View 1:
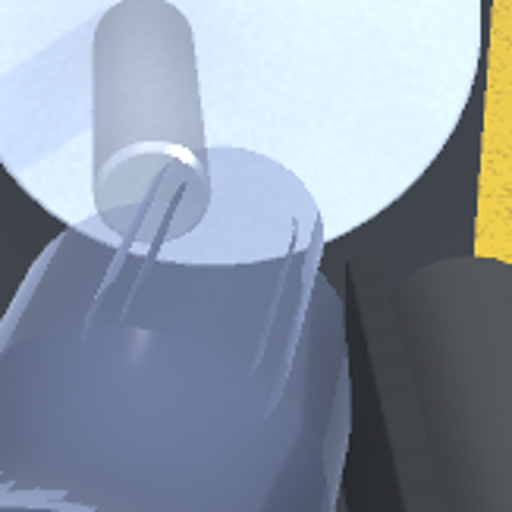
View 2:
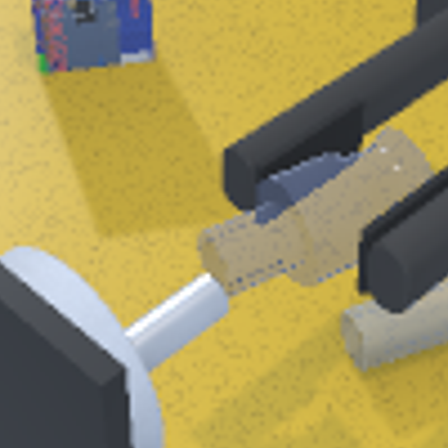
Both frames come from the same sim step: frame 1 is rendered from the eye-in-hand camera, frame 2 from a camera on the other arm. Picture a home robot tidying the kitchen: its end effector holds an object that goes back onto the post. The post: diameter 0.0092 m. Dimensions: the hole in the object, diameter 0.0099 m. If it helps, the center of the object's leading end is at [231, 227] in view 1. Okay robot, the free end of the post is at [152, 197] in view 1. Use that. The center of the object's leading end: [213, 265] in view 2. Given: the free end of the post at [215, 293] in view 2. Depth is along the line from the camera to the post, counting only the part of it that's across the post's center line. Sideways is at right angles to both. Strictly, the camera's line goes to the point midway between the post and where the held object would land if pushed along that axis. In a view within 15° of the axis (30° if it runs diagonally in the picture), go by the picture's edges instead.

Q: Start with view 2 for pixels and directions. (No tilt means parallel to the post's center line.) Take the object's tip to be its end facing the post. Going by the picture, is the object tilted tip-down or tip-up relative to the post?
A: tip-up
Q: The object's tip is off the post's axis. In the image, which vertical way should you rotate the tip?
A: Down
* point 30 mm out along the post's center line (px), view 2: [318, 218]
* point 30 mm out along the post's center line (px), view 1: [167, 440]
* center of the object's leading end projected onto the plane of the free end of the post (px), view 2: [195, 278]
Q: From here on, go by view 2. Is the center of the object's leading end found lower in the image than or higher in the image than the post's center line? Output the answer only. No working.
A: higher
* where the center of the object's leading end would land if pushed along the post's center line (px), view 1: [226, 193]
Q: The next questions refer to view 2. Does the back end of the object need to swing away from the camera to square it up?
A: Yes
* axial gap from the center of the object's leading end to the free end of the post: 0.5 cm
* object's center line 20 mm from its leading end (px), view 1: [175, 379]
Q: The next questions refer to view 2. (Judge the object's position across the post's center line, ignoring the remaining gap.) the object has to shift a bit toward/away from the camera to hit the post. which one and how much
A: toward, 3 mm
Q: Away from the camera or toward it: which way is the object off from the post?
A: away
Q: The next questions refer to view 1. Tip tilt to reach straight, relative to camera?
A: 2° toward the camera.
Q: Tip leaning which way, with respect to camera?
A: Away from the camera.
